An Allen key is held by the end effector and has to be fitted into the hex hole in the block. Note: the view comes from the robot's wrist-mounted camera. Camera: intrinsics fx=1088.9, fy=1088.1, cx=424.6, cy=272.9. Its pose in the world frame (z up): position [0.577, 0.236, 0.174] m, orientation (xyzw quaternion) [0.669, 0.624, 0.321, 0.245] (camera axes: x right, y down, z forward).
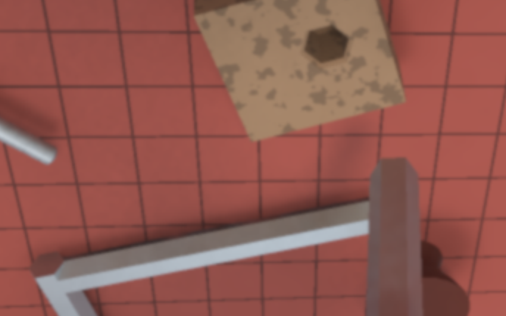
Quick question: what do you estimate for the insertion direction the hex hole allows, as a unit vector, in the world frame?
[0.00, 0.00, -1.00]

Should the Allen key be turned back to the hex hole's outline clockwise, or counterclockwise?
counterclockwise

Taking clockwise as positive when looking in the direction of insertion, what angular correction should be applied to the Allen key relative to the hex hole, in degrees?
-12°

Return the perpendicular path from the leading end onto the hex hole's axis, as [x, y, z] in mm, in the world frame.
[-7.5, -9.0, 0.0]

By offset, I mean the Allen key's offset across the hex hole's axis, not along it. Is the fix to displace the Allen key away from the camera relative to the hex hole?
No

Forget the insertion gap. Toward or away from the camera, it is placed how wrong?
Too far away from the camera

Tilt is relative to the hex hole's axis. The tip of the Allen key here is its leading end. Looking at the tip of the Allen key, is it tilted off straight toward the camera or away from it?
Away

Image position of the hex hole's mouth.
(326,46)

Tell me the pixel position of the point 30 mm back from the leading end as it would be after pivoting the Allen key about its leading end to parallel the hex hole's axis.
(415,306)

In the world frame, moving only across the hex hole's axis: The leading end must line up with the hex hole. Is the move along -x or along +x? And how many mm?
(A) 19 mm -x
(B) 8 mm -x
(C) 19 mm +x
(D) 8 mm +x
B

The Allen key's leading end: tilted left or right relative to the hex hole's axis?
Right

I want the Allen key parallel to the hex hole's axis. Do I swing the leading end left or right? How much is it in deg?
Left, 5°

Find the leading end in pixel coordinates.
(394,173)

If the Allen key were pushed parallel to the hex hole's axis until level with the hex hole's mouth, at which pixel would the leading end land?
(378,76)

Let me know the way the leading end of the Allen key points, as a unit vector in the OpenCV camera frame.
[-0.02, -0.66, 0.75]

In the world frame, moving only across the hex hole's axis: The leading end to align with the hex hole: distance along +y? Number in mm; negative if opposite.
-9
